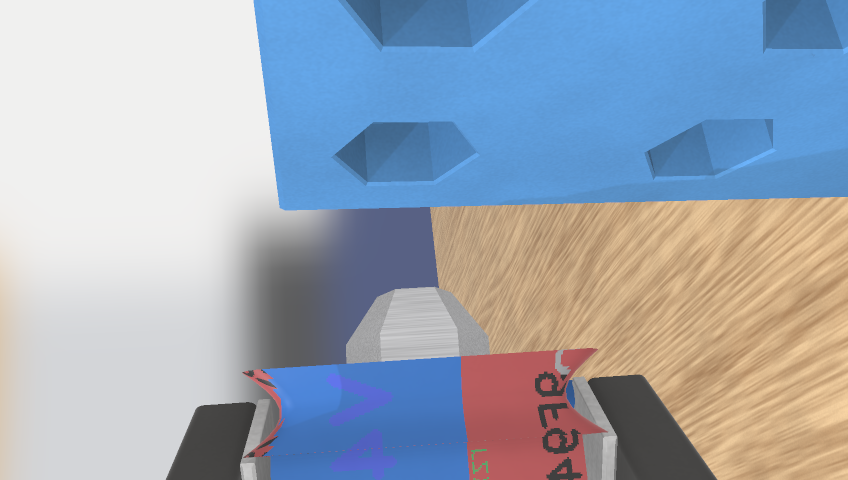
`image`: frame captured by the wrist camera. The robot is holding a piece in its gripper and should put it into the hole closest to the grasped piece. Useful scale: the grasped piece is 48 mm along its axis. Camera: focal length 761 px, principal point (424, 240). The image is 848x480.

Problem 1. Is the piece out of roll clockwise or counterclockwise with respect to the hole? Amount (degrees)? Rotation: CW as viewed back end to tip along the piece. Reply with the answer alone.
counterclockwise, 6 degrees

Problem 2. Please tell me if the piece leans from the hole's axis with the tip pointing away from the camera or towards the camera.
towards

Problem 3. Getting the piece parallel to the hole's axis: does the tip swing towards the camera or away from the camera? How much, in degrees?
away, 7 degrees

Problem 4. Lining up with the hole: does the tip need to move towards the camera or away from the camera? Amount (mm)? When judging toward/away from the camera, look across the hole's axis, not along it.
towards, 8 mm

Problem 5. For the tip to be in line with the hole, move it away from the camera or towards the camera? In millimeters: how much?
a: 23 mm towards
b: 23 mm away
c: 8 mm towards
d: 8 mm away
c

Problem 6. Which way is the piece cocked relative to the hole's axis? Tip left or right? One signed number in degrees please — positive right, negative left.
1
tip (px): (414, 294)
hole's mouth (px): (406, 156)
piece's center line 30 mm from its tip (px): (425, 459)
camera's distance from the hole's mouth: 14.7 cm
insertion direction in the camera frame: [-0.08, -0.92, 0.38]
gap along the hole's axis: 25 mm
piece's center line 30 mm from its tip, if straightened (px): (427, 457)
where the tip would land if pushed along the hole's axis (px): (404, 175)
